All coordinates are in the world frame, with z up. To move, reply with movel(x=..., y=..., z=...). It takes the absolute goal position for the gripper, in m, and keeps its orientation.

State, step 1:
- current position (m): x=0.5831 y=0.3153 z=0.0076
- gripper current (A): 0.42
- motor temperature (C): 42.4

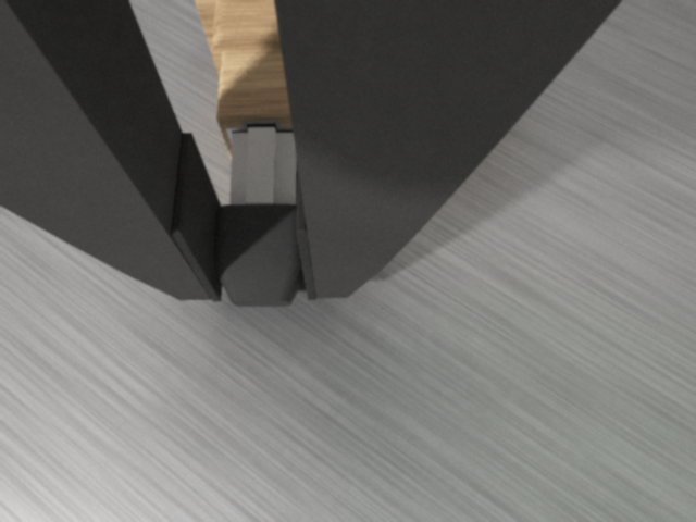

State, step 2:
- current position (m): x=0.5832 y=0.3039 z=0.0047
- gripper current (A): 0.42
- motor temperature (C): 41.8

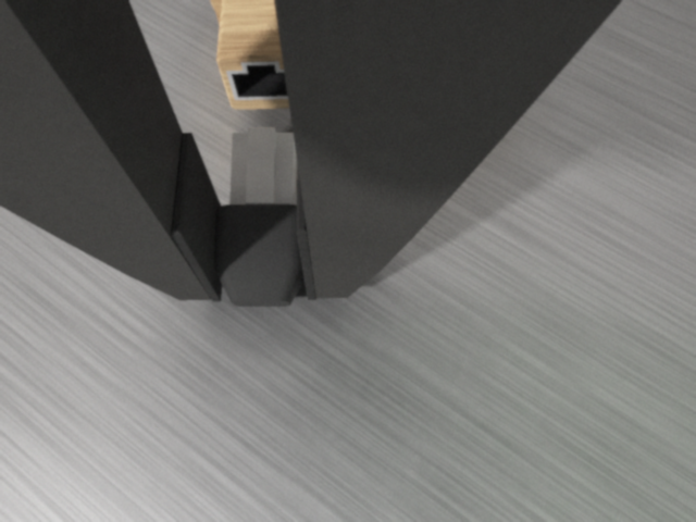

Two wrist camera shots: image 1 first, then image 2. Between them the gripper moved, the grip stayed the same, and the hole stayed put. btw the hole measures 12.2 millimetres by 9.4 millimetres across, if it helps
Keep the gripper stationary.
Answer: movel(x=0.5832, y=0.3039, z=0.0047)

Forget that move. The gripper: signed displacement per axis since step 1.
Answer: x=0.0001 y=-0.0114 z=-0.0029
